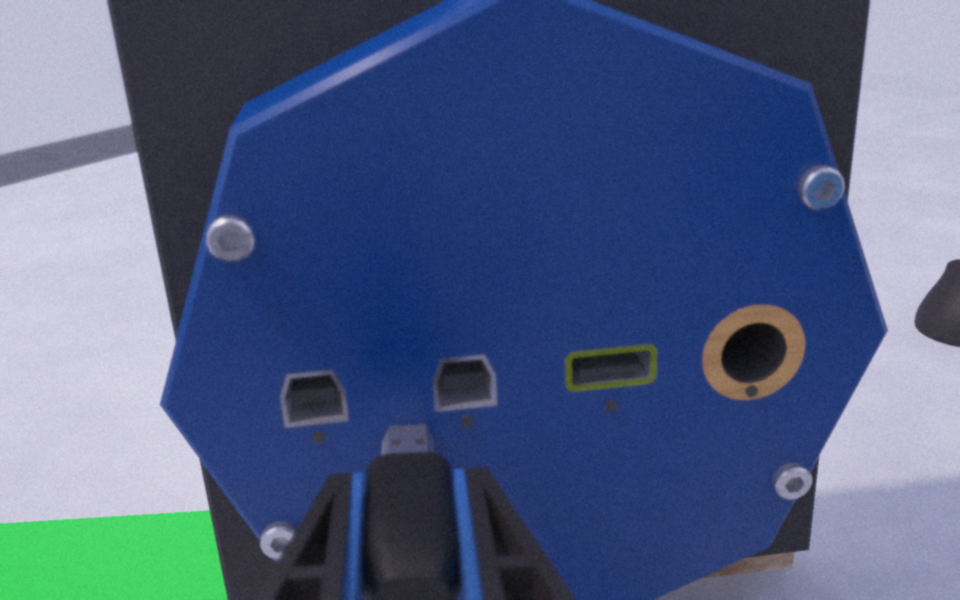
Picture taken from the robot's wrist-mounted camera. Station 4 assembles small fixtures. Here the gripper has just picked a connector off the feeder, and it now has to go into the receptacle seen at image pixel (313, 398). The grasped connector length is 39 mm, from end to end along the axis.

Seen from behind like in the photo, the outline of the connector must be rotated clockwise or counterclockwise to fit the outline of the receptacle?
counterclockwise
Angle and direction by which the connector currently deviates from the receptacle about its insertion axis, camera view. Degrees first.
3° clockwise
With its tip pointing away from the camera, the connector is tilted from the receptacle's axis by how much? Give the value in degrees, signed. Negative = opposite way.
+4
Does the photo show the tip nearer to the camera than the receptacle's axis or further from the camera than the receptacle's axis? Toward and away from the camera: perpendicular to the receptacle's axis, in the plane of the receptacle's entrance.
Further
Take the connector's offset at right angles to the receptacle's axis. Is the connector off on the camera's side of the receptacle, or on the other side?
the other side
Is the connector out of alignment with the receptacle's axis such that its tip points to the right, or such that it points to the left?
Right
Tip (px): (408, 445)
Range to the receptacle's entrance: 14.0 cm
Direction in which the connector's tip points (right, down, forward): [-0.09, -0.32, 0.94]
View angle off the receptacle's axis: 29 degrees
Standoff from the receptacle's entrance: 0 mm
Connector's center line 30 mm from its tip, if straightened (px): (419, 574)
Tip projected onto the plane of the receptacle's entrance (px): (408, 444)
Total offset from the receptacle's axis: 17 mm
